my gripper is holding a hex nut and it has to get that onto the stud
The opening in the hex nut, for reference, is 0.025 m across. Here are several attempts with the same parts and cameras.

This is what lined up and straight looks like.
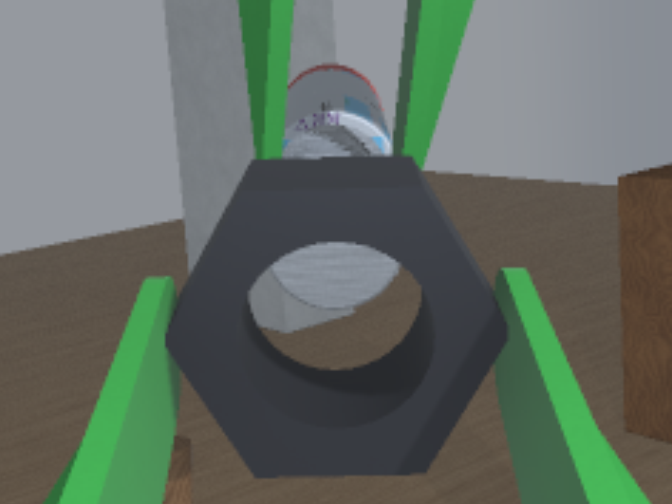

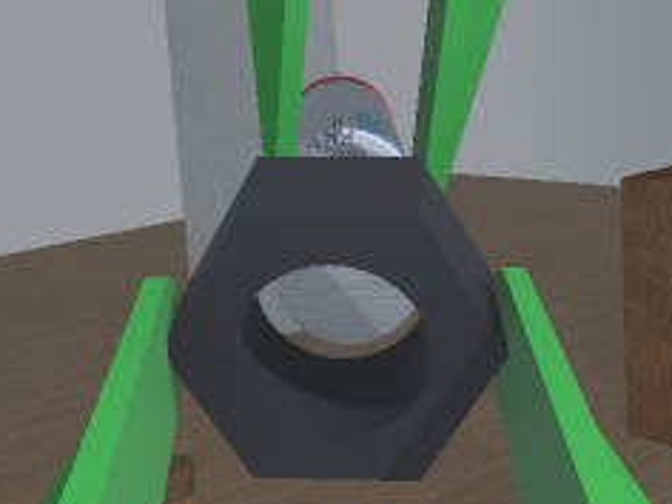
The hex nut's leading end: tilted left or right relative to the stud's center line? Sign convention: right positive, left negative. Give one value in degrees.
4.7
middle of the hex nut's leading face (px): [341, 282]
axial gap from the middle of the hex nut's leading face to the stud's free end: 0.0115 m

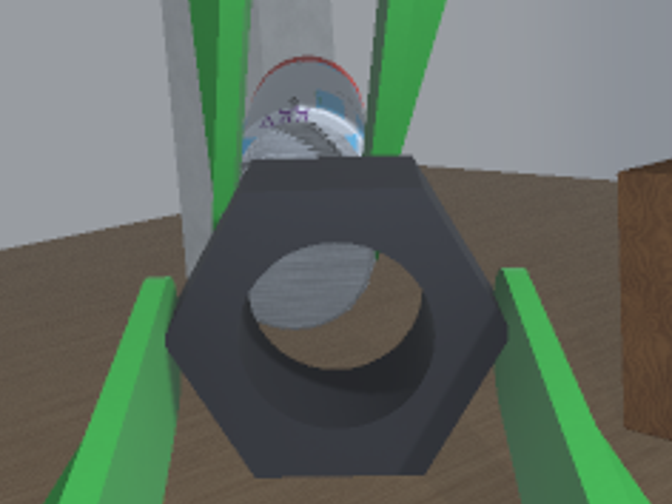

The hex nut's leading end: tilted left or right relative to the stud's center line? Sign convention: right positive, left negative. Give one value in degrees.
0.2
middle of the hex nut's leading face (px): [335, 287]
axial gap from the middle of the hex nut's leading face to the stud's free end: 0.0029 m

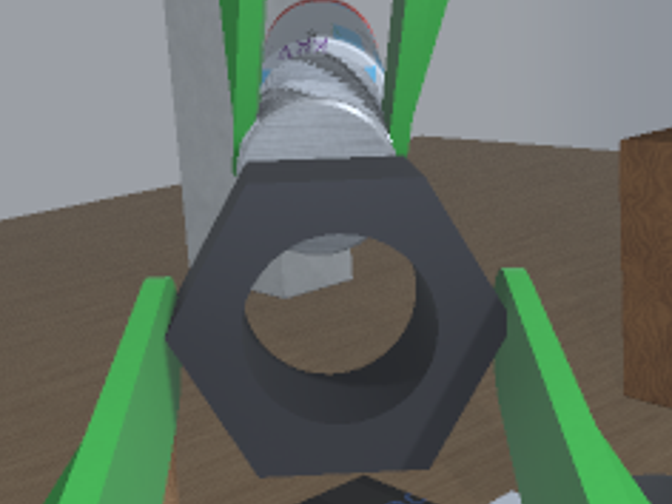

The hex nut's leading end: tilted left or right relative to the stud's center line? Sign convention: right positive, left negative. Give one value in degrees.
-3.6
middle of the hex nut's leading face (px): [329, 290]

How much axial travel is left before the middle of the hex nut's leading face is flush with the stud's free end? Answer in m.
Hard to tell when looking along the axis: roughly 0.0000 to 0.0170 m. A look from the side would settle it.

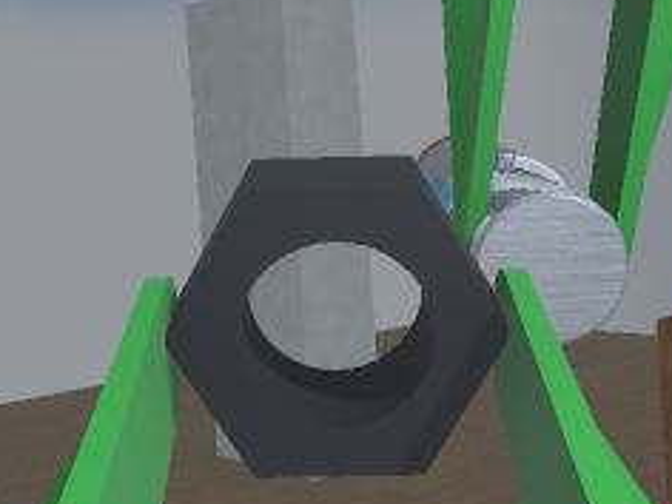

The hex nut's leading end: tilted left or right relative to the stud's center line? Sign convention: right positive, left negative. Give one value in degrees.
-1.0
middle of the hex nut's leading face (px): [335, 288]

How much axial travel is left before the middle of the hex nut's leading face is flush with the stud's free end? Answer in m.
Hard to tell when looking along the axis: roughly 0.0040 to 0.0220 m. A look from the side would settle it.

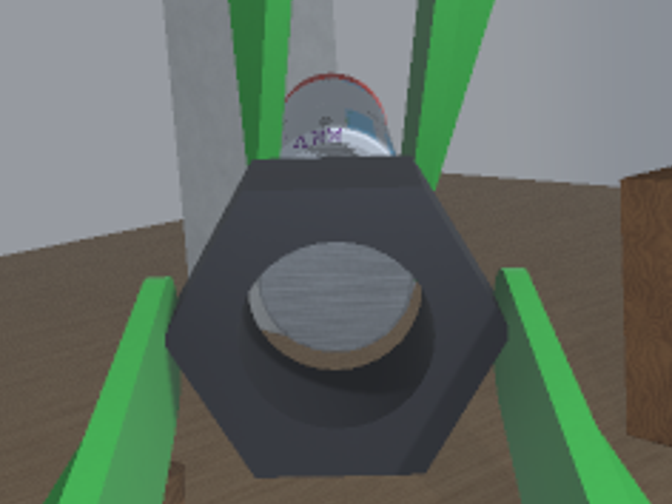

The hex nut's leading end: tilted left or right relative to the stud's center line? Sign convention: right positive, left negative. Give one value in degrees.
0.0
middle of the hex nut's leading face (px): [335, 288]
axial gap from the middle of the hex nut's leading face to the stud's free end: 0.0039 m

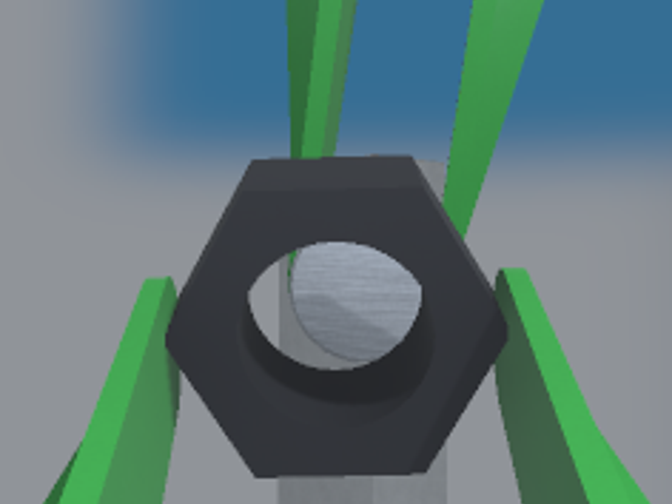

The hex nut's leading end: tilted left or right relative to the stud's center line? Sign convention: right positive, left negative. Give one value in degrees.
-5.7
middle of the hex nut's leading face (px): [335, 288]

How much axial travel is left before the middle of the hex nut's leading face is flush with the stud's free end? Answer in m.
Hard to tell when looking along the axis: roughly 0.0080 to 0.0260 m. A look from the side would settle it.
